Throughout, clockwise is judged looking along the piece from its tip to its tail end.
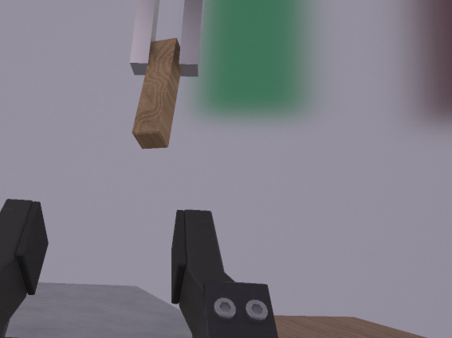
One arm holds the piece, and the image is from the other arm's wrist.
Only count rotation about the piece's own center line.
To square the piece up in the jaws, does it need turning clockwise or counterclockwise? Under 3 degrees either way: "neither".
Clockwise
